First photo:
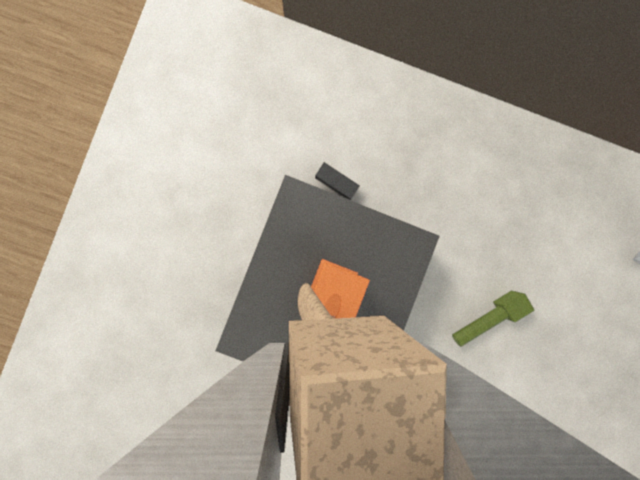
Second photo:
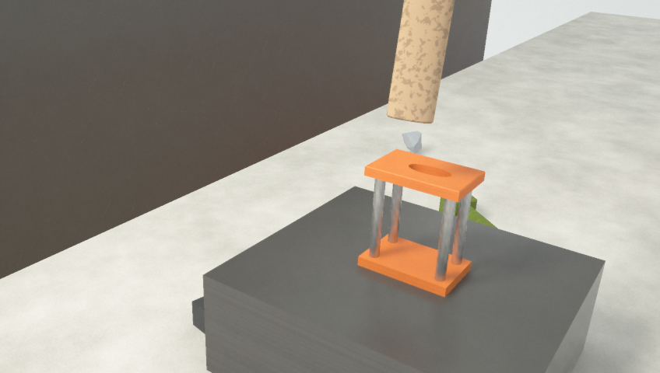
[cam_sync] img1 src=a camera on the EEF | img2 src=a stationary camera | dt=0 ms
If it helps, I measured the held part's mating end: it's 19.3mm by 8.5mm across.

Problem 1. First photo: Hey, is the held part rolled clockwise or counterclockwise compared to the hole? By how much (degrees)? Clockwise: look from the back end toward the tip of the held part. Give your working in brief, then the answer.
Across its tip, its midline runs from (299,301) to (312,301)
Matched to the hole, that would run from (299,299) to (312,303)
So it's rolled about 22° counterclockwise
Answer: Counterclockwise, 22°
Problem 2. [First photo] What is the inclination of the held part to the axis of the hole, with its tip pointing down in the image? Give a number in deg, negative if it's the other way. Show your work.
Tip at (305,301)
50 mm back along its center line: (322,335)
If it were straight, that would be at (303,328)
The difference has a component of 7.6 px down in the image
At about 2.8 px/mm, that's 7.6 / 2.8 = 2.7 mm
Its back end leans asin(2.7 / 50) = 3° that way, so its tip points up in the image
Answer: -3
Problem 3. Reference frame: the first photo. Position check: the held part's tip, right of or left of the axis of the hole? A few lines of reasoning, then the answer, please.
Tip at (305,301), hole at (331,309)
Gap along the axis ≈ 26.8 mm
Pushed straight in, it lands at (306,293)
Its miss has a component of 25.1 px left
Scale that way ≈ 1.63 px/mm
Offset = 25.1 / 1.63 = 15.4 mm
Answer: Left
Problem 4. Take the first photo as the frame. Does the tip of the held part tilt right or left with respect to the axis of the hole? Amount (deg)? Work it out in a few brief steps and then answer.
Tip at (305,301)
50 mm back along its center line: (322,335)
If it were straight, that would be at (303,328)
The difference has a component of 18.7 px right
At about 2.79 px/mm, that's 18.7 / 2.79 = 6.7 mm
Its back end leans asin(6.7 / 50) = 8° that way, so its tip points left
Answer: Left, 8°
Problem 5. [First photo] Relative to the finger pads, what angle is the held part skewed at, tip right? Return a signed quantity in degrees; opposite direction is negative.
-10
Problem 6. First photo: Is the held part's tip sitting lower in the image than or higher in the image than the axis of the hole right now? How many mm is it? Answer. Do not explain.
Higher, 10.1 mm
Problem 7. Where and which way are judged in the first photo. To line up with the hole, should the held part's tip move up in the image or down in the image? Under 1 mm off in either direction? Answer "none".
Down
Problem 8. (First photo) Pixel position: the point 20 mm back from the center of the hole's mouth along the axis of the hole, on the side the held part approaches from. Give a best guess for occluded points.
(334,317)
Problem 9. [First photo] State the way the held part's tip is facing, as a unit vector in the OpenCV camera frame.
[-0.17, -0.04, 0.99]
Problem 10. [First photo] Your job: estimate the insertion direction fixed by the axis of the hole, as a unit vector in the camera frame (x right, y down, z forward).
[-0.03, 0.01, 1.00]
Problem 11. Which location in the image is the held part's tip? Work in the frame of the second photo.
(409,120)
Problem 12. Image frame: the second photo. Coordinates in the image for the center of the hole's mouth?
(429,170)
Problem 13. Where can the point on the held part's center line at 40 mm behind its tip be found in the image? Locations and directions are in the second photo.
(426,19)
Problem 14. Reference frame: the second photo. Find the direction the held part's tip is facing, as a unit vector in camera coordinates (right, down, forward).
[-0.13, 0.95, 0.28]
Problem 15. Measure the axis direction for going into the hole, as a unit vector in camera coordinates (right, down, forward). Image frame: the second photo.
[-0.05, 0.92, 0.40]
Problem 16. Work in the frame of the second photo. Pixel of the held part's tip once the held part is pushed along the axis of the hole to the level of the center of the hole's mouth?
(403,180)
